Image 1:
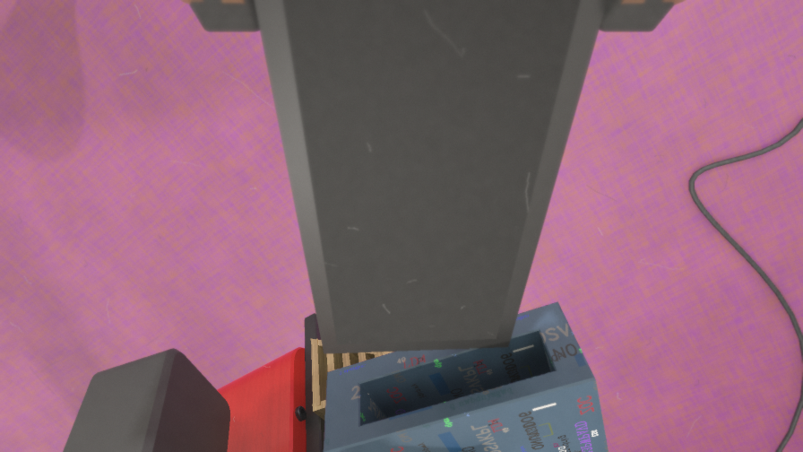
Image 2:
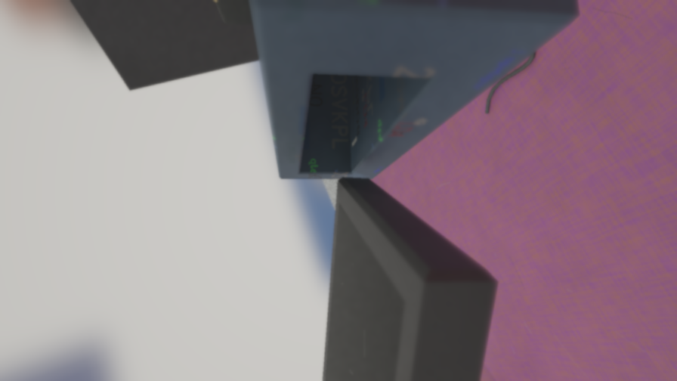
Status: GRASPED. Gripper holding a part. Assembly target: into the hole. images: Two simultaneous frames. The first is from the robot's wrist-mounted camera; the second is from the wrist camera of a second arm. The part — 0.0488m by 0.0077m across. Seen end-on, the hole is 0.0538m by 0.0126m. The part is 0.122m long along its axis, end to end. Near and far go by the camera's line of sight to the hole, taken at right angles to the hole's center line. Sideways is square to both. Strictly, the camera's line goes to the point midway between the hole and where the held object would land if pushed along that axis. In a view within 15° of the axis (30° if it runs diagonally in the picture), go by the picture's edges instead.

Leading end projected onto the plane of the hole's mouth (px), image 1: (428,361)
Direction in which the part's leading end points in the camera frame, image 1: [0.00, 0.75, 0.66]
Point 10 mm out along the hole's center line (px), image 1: (438,357)
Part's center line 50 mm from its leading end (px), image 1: (422,192)
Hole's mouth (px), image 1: (449,377)
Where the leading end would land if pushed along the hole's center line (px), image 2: (384,137)
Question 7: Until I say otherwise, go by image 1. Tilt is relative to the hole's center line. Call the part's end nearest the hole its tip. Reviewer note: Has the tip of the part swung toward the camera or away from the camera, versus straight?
The tip has swung 10° away from the camera.
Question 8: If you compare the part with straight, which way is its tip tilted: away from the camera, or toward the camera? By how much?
Away from the camera, 10 degrees
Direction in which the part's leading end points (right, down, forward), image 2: [0.08, -0.97, -0.21]
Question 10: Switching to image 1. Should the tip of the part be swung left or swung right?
It should be swung right.
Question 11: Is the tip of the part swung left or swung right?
It's swung left.
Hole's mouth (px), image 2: (340,145)
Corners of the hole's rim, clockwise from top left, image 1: (359,383), (538,329), (554,369), (359,424)
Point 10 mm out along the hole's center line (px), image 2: (341,202)
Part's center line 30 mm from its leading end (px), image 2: (369,371)
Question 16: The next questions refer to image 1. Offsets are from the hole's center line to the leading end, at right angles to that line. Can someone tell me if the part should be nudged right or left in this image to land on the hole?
It should be nudged right.
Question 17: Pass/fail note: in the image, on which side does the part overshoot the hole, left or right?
Left
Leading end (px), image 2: (387,205)
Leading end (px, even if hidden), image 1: (415,340)
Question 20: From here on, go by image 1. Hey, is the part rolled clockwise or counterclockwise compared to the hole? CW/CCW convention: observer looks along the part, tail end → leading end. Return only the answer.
Clockwise
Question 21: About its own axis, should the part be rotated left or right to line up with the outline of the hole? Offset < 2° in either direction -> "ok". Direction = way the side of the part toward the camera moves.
Right
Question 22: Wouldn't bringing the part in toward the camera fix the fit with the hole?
Yes
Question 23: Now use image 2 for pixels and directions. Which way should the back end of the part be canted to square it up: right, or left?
It should be canted right.
